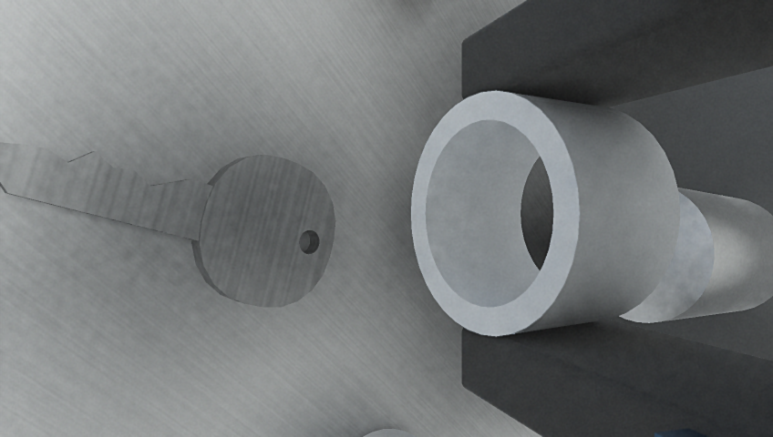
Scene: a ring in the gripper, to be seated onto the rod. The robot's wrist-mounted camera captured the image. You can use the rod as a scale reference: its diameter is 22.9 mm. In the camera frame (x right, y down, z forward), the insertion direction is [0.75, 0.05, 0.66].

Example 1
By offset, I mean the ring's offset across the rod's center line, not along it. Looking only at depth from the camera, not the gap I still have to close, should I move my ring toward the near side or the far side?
Toward the far side.

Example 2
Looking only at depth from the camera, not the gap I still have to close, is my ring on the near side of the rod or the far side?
It's on the near side.

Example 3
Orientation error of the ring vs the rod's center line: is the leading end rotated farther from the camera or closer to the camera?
closer

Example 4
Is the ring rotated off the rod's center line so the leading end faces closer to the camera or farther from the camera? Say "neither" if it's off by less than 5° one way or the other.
closer

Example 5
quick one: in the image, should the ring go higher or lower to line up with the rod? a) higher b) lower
b

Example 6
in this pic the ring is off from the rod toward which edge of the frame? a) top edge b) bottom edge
a

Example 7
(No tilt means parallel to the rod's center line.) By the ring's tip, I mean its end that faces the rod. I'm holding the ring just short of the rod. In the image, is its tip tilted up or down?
Up

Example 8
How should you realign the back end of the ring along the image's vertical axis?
Tilt it up

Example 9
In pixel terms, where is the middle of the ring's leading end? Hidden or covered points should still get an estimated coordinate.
x=580, y=213

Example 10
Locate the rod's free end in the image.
x=640, y=252

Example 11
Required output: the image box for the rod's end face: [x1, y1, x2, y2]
[578, 183, 713, 322]

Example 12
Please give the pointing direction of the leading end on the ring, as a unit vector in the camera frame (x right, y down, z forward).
[0.83, 0.00, 0.55]

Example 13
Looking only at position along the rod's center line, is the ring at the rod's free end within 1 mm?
no

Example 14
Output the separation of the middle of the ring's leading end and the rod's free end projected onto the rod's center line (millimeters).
20 mm

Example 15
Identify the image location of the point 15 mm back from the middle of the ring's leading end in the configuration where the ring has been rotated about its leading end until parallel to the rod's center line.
x=515, y=207

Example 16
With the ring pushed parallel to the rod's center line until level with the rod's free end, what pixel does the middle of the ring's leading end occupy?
x=647, y=219
